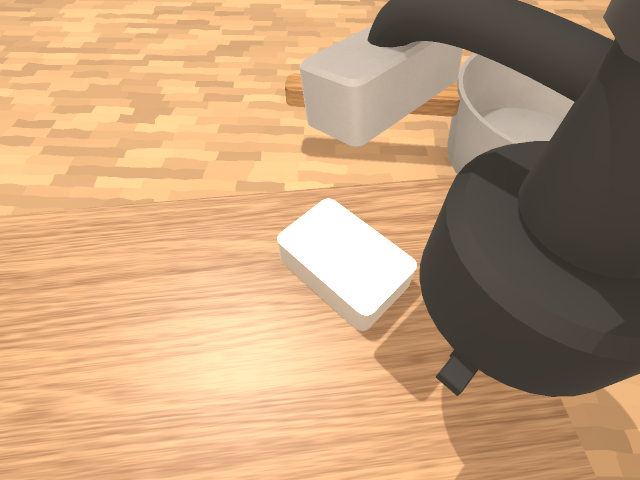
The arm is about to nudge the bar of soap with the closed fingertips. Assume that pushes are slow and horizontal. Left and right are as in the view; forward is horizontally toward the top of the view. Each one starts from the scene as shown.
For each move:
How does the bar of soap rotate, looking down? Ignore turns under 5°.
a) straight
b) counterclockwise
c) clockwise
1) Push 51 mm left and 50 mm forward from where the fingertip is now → a
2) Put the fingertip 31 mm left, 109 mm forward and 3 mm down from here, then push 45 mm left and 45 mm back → b
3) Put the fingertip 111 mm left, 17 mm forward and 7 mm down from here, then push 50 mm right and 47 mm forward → a
